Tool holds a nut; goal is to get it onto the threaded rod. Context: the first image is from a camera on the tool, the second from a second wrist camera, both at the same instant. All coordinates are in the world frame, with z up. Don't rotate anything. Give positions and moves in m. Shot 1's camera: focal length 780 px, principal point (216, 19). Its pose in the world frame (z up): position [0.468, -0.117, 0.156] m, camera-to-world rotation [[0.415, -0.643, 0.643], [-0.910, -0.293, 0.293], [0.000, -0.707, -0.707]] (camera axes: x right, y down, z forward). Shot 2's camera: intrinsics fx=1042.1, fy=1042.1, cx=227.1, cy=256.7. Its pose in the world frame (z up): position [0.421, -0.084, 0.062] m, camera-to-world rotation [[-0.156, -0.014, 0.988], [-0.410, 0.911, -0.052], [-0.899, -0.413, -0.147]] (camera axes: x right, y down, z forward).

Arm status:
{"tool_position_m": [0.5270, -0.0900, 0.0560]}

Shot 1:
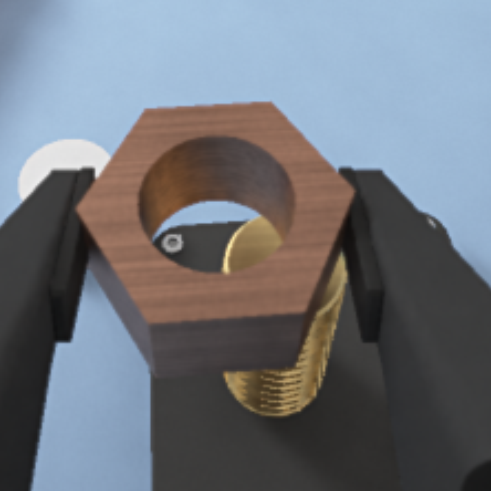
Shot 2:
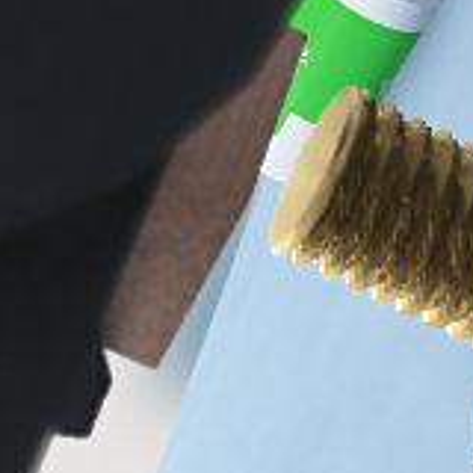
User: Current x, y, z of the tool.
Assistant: [0.5270, -0.0900, 0.0560]
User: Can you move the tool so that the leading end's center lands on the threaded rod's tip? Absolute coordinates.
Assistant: [0.5352, -0.0982, 0.0480]
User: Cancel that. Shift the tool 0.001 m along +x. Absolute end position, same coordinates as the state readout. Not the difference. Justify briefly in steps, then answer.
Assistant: Now at [0.5270, -0.0900, 0.0560]
Move by [0.0010, 0.0000, 0.0000]
x: 0.5270 + 0.0010 = 0.5280
y: -0.0900 + 0.0000 = -0.0900
z: 0.0560 + 0.0000 = 0.0560
Answer: [0.5280, -0.0900, 0.0560]
